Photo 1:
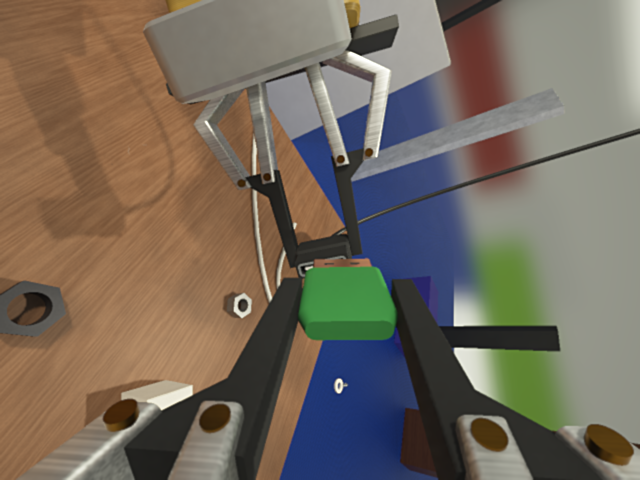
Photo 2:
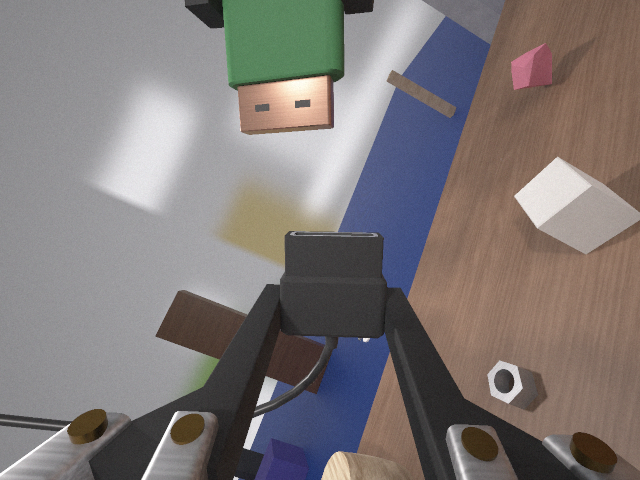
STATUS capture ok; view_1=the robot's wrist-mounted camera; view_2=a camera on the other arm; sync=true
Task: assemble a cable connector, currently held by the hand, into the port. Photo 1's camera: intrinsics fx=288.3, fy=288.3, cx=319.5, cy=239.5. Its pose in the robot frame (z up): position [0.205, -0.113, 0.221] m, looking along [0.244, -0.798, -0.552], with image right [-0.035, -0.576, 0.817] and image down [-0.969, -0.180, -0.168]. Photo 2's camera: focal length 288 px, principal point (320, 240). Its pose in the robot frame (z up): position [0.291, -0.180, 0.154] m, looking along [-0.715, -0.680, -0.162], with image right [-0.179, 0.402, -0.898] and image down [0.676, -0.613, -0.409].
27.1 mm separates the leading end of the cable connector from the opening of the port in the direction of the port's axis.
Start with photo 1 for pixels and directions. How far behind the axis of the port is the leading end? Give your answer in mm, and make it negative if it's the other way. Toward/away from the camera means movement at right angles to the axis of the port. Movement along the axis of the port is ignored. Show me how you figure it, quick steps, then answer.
Photo 1: leading end at (341, 264), port at (322, 266)
Photo 2: leading end at (286, 130), port at (333, 234)
Let g be the gap along the axis, d the offset away from photo 1's camera, and s the offset to the right in photo 1
s ≈ 8.7 mm
In photo 1 it looks -1.8 mm out along the axis: 0.4 g + 0.91 d - 0.07 s = -1.8
In photo 2 it looks 25.0 mm out along the axis: 0.99 g + 0.16 d + 0.04 s = 25.0
Solving: g = 27.0 mm, d = -13.2 mm
Answer: -13.2
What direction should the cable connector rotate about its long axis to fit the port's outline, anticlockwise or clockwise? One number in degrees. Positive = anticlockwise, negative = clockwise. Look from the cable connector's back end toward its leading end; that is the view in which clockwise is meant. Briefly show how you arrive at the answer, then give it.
Across its leading end, its midline runs from (313, 264) to (369, 263)
Matched to the port, that would run from (314, 269) to (368, 258)
So it's rolled about 12° clockwise
Answer: +12
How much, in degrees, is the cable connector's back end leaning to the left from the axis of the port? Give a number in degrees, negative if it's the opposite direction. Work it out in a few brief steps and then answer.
Leading end at (341, 264)
30 mm back along its center line: (345, 301)
If it were straight, that would be at (342, 302)
The difference has a component of 3.1 px to the right
At about 3.2 px/mm, that's 3.1 / 3.2 = 1.0 mm
Its back end leans asin(1.0 / 30) = 2° that way, so its leading end points to the left
Answer: -2
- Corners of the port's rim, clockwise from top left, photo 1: (299, 266), (343, 257), (345, 266), (302, 274)
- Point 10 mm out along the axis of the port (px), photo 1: (321, 274)
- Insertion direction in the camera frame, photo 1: [0.06, -0.32, 0.95]
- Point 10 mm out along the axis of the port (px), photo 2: (334, 199)
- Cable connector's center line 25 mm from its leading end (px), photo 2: (281, 14)
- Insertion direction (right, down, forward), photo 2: [-0.01, 0.98, 0.18]
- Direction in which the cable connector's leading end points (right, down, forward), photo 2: [0.02, 0.98, 0.18]
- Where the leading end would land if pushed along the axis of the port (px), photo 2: (287, 240)
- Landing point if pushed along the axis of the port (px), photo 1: (340, 242)
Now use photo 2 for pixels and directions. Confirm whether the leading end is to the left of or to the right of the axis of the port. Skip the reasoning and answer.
Left
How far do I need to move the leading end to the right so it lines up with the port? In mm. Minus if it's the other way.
+12.7
